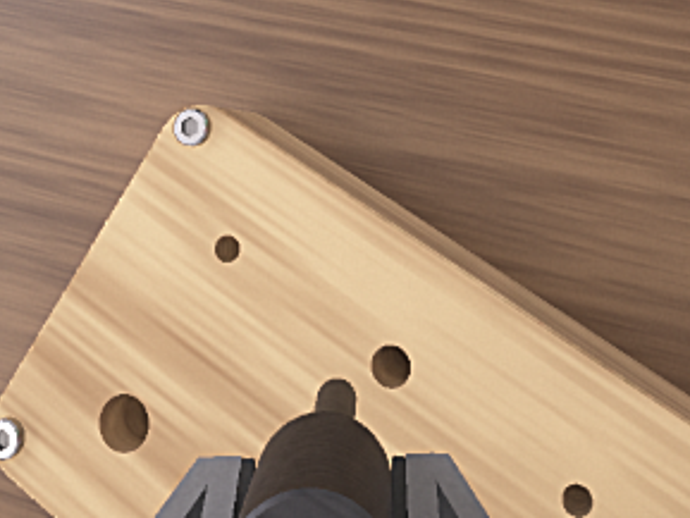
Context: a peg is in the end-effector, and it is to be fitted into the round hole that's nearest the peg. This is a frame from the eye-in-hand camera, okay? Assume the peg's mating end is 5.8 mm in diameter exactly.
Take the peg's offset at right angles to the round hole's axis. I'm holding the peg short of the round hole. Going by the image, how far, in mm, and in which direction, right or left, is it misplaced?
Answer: 2.5 mm, left

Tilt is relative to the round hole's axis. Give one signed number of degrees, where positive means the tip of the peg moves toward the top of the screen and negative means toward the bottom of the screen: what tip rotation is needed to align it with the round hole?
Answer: -3

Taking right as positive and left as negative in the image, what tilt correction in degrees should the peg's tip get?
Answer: 13°

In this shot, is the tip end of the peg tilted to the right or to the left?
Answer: It's tilted to the left.

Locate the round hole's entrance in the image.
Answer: x=390, y=366

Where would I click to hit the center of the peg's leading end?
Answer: x=336, y=398

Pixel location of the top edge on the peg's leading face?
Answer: x=336, y=377

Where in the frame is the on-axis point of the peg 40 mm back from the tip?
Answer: x=320, y=505

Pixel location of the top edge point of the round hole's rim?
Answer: x=390, y=344

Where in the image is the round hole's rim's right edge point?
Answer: x=411, y=367

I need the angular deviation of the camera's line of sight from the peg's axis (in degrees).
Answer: 15 degrees

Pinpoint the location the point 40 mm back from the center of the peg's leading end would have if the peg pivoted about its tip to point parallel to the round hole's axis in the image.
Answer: x=236, y=482

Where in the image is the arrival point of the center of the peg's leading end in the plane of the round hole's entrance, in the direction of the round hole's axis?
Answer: x=376, y=366

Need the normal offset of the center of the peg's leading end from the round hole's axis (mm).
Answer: 2.5 mm
